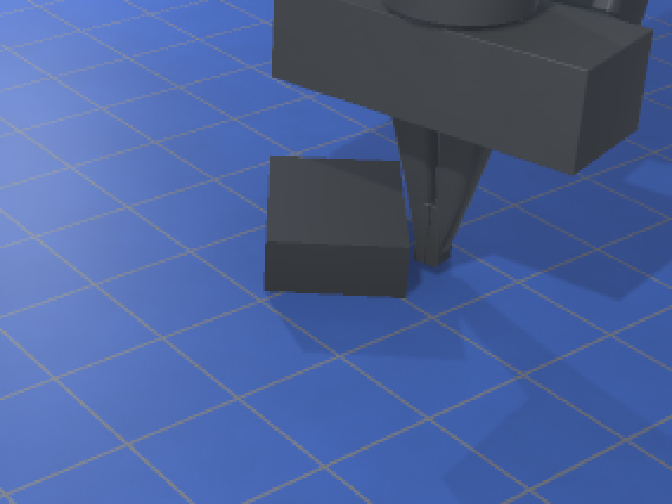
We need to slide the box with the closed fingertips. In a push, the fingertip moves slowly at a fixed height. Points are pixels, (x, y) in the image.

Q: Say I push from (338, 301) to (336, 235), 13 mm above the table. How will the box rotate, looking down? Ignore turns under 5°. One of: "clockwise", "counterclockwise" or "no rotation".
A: no rotation
